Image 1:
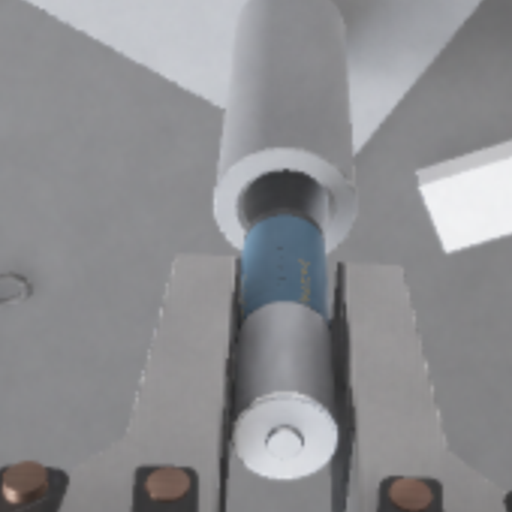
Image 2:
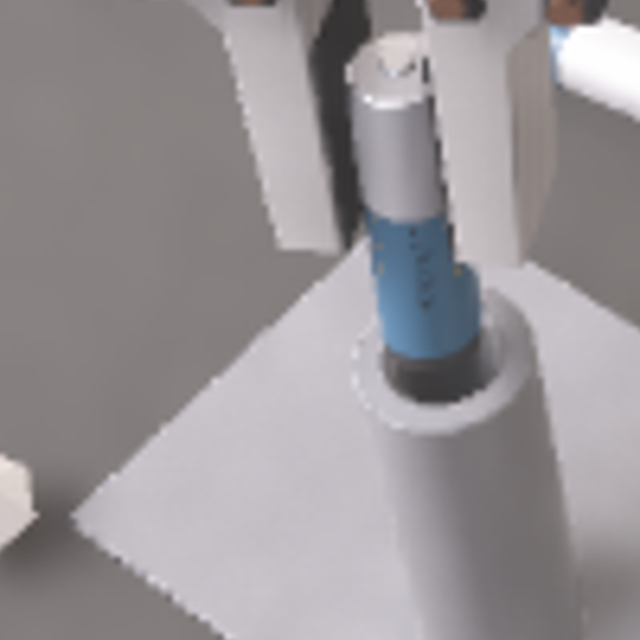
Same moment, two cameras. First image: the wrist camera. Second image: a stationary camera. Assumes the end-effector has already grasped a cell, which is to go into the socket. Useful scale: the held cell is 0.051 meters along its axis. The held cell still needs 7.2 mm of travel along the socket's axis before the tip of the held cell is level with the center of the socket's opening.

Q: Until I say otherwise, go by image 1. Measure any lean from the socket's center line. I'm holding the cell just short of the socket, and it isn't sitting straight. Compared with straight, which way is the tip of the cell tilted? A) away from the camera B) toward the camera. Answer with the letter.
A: A
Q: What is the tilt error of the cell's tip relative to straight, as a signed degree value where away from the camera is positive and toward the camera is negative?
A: +8°
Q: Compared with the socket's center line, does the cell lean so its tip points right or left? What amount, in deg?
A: 1° left
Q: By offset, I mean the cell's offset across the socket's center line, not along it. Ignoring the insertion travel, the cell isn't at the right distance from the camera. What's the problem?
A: It's too far from the camera.
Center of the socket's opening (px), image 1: (285, 208)
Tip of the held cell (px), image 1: (284, 243)
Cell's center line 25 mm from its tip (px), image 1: (284, 327)
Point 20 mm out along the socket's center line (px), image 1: (283, 282)
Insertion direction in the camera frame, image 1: [0.00, -0.50, 0.87]
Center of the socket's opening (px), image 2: (444, 355)
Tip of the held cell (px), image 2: (434, 335)
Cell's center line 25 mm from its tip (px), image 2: (416, 205)
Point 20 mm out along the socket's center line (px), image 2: (424, 267)
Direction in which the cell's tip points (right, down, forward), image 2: [0.02, 0.83, 0.56]
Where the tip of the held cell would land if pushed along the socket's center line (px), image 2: (440, 366)
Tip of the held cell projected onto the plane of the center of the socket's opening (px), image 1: (284, 218)
